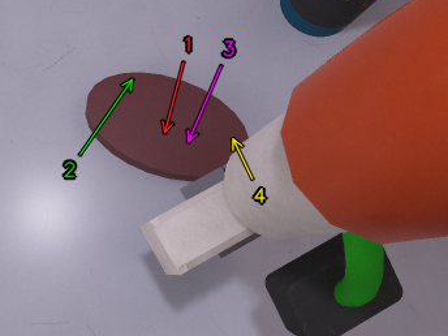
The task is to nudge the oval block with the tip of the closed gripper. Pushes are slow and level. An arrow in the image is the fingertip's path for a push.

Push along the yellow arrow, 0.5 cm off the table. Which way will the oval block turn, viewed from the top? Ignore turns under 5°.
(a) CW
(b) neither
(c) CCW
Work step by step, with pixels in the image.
The push goes from (252, 179) to (233, 139).
In the image, it goes mostly up.
The center of mass is at (164, 126).
The push's line passes right of the center of mass.
Pushing up, right of the center of mass, turns it counterclockwise.
Answer: c
